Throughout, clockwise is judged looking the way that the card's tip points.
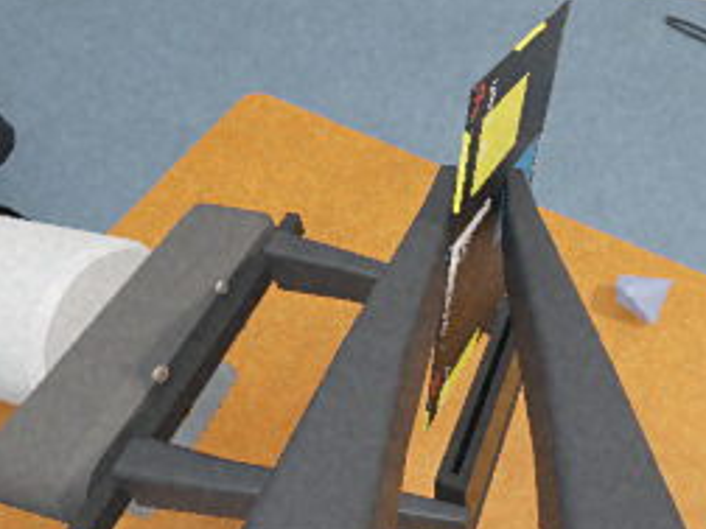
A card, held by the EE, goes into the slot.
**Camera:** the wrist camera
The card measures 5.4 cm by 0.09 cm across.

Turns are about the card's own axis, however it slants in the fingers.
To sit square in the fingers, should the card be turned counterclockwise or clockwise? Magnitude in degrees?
Counterclockwise, 21 deg

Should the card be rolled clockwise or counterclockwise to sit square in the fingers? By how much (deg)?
Counterclockwise, 21 deg
